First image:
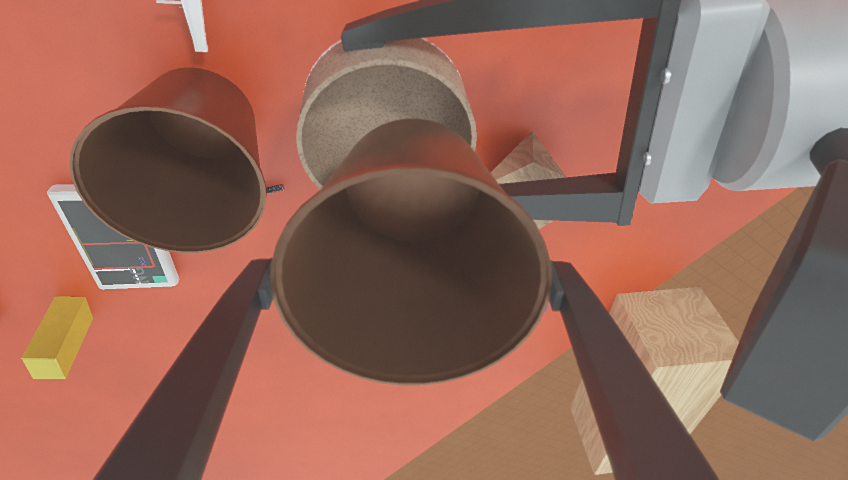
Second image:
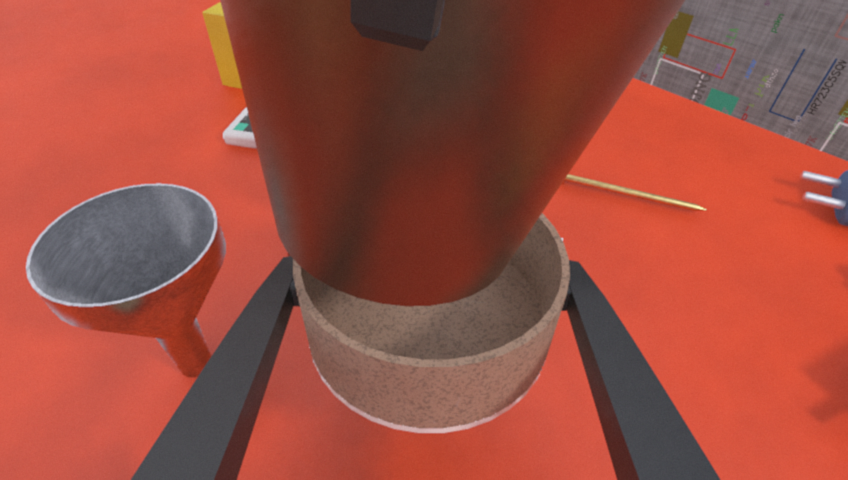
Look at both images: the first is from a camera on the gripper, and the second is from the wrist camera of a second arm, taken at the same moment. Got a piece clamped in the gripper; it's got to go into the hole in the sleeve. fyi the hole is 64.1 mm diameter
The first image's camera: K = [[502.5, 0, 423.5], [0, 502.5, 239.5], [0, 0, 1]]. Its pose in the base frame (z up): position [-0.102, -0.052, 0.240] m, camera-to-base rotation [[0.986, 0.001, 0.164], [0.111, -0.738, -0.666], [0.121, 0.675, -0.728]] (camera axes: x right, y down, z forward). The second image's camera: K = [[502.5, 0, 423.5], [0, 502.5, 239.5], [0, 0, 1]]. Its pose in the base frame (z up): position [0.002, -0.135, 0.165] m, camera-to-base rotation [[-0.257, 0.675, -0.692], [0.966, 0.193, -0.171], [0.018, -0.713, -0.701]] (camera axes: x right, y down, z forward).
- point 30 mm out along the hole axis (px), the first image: [391, 195]
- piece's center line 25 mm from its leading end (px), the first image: [412, 221]
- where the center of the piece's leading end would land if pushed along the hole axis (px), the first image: [409, 160]
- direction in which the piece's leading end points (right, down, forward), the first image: [-0.01, -0.57, 0.82]
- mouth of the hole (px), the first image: [388, 146]
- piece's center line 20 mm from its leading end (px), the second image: [412, 136]

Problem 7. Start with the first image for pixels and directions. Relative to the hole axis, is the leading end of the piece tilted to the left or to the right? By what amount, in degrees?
4° right

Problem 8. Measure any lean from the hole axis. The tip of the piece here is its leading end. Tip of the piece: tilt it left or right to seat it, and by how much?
Left by 4°

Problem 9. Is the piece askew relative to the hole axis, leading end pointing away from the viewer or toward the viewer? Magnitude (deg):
9° away

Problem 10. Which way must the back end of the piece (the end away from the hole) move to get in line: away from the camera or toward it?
Away from the camera
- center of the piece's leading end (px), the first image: [412, 185]
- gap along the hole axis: 16.1 mm
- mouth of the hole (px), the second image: [431, 250]
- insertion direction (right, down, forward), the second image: [-0.02, 0.74, 0.68]

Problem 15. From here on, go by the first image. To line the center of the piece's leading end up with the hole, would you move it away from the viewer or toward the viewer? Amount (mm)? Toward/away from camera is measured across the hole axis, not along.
7.1 mm toward

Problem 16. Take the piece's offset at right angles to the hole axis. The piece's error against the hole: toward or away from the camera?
Away
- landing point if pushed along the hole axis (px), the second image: [398, 270]
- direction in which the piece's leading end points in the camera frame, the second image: [-0.18, 0.76, 0.63]

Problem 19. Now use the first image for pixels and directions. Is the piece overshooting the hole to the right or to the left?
right

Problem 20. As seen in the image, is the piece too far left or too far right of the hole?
Too far right
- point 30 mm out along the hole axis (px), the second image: [435, 146]
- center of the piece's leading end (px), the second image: [397, 218]
